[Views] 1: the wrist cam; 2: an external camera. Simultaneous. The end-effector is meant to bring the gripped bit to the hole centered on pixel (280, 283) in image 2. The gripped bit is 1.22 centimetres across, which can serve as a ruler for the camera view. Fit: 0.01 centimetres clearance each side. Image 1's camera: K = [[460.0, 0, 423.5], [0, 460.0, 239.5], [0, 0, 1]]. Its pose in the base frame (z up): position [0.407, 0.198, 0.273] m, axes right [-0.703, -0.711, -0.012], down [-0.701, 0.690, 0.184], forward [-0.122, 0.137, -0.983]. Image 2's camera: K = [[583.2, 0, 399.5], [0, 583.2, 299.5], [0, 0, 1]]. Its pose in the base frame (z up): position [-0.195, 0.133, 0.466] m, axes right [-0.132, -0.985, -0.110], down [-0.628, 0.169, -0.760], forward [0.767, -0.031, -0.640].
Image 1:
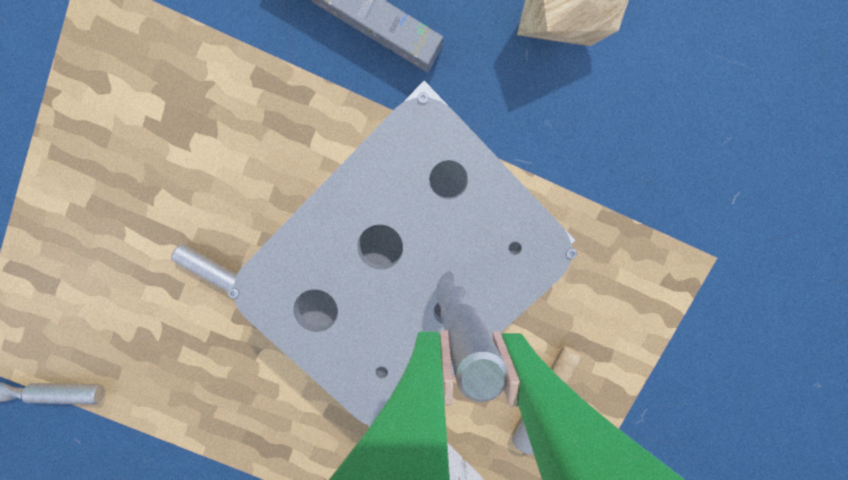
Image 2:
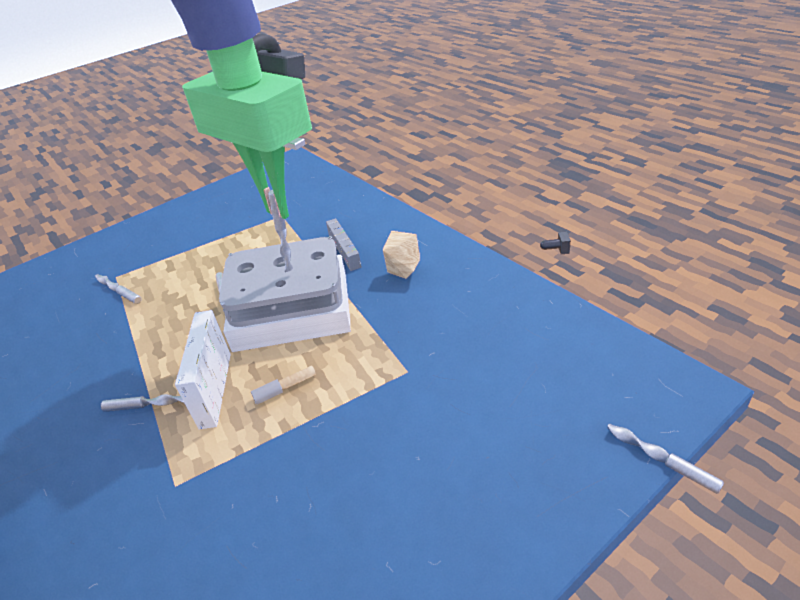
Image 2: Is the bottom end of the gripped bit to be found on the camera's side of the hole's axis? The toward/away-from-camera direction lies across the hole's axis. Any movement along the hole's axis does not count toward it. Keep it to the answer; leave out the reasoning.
no
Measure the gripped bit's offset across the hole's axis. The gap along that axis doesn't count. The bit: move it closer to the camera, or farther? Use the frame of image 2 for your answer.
Closer
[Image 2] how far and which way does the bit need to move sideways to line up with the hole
13.3 mm left
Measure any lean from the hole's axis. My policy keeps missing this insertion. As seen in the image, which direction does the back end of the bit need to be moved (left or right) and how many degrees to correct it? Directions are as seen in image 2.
Left, 4 degrees
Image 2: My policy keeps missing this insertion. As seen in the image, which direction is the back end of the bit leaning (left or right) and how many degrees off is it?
Right, 4 degrees
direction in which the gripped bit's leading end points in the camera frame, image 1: [-0.03, -0.12, 0.99]
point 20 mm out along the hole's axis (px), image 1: [448, 327]
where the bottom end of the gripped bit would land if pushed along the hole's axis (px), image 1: [447, 279]
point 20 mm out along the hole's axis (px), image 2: [276, 269]
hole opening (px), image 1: [446, 312]
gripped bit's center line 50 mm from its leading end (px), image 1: [459, 316]
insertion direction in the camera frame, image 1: [0.01, -0.18, 0.98]
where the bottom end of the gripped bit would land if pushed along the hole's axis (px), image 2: [290, 276]
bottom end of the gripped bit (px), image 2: [288, 269]
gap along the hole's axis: 8.9 mm
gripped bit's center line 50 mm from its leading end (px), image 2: [281, 232]
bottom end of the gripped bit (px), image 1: [447, 284]
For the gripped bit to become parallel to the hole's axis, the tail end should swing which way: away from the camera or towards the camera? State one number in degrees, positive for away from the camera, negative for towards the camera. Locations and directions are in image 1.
3
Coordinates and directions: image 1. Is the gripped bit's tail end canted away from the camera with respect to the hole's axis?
no
